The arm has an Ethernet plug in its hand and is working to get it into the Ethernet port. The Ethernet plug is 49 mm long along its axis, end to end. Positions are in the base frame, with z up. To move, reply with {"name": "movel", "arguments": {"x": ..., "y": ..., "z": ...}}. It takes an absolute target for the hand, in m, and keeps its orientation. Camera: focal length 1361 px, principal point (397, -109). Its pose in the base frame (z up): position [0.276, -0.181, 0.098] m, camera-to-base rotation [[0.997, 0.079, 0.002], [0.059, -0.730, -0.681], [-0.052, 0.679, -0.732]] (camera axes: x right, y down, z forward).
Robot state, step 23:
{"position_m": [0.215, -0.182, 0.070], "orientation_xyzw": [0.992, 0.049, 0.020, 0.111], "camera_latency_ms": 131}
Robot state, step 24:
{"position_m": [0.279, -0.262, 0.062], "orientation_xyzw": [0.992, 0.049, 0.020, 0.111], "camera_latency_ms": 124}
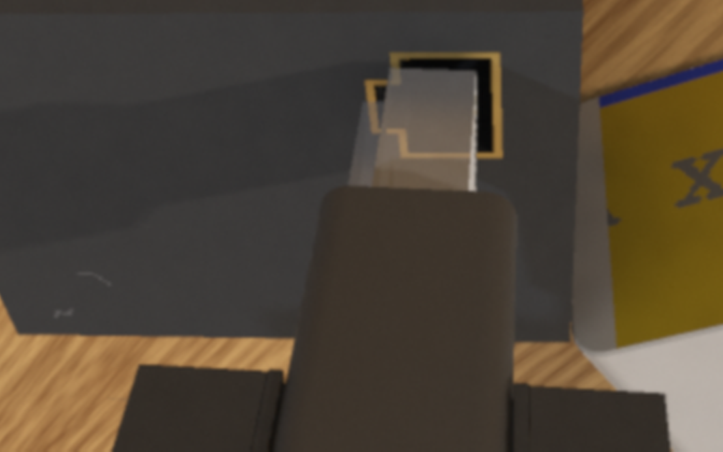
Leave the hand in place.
{"name": "movel", "arguments": {"x": 0.279, "y": -0.262, "z": 0.062}}
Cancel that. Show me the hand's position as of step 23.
[0.215, -0.182, 0.070]
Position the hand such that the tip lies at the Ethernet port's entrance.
{"name": "movel", "arguments": {"x": 0.280, "y": -0.263, "z": 0.059}}
